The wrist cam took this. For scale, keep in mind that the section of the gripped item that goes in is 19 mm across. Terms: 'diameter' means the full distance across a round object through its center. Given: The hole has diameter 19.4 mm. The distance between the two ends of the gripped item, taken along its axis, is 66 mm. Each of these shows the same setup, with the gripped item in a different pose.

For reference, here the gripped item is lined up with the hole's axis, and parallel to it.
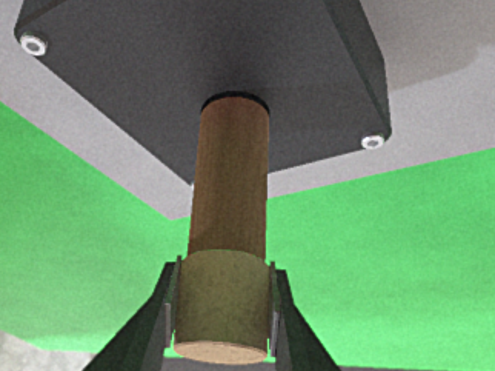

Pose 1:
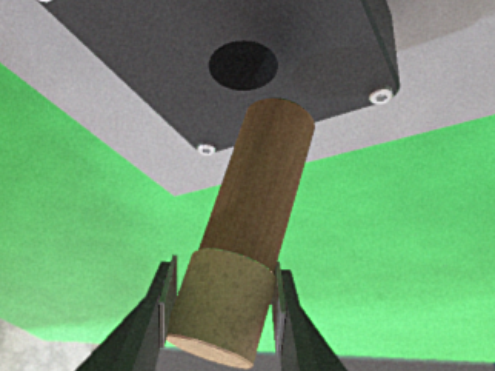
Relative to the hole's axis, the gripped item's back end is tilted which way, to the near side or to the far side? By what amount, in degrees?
2° to the far side
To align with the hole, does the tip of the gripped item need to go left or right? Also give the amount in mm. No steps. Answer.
11 mm left
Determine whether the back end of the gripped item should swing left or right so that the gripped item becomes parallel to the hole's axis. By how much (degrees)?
14° right
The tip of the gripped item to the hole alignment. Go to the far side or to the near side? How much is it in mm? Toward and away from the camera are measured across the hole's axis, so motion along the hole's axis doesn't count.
5 mm to the near side
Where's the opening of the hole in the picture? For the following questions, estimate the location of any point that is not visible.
(243, 67)
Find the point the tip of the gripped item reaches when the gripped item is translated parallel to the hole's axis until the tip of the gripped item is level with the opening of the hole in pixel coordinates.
(282, 78)
